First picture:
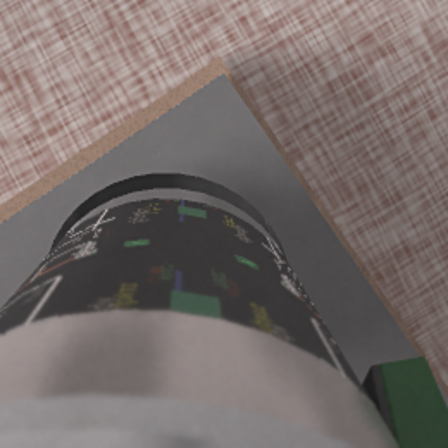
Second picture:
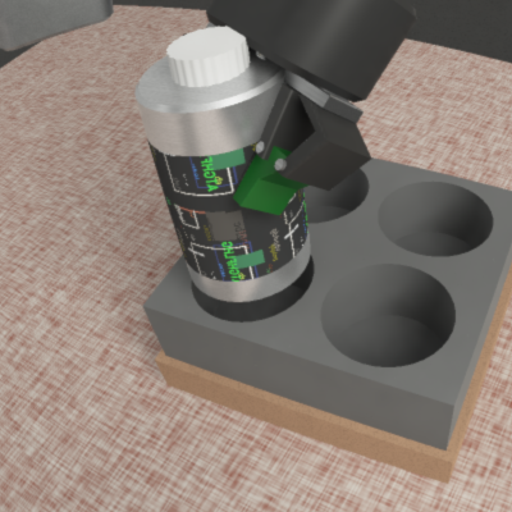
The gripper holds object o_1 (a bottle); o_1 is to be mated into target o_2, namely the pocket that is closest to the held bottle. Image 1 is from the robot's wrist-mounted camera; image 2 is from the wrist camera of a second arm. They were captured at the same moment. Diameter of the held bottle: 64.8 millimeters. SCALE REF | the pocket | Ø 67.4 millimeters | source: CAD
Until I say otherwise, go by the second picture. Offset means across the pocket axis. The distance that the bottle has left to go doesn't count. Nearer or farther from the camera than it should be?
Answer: farther

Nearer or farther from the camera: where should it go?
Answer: nearer

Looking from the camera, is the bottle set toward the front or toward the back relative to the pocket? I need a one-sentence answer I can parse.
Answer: It is set toward the back.
